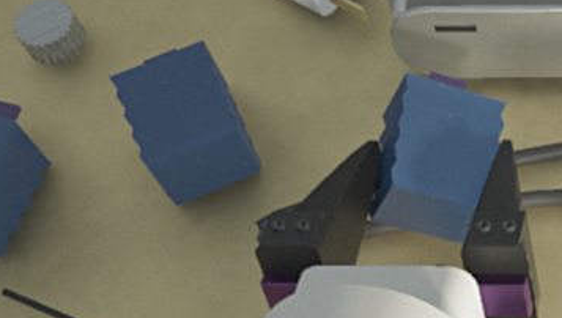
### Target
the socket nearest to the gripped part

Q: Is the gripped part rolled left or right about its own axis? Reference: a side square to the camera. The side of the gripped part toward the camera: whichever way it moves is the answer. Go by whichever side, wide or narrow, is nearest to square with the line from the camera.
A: Right

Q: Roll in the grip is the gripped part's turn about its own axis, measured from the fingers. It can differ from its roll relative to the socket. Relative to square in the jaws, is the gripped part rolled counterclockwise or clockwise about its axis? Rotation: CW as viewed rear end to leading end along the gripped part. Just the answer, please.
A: Clockwise

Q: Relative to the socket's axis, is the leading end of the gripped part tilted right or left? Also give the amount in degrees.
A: Right, 2°

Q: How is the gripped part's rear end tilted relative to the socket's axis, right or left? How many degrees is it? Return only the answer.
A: Left, 2°

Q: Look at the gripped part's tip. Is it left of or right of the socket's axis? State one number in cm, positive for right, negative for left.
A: -0.12

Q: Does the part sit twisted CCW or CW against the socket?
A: It sits twisted 27° CW.

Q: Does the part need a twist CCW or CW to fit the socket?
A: It needs a 27° twist CCW.

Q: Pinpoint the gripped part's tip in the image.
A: (448, 78)

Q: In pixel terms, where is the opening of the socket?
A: (455, 28)

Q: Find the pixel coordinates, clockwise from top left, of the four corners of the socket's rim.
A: (434, 25), (474, 25), (476, 31), (436, 31)

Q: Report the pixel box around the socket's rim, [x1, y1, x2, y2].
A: [434, 25, 476, 31]

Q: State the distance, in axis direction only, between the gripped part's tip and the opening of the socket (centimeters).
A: 2.32 cm

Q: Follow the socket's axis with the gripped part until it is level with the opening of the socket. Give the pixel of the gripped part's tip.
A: (452, 26)

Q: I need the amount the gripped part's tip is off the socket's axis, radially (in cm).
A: 0.17 cm
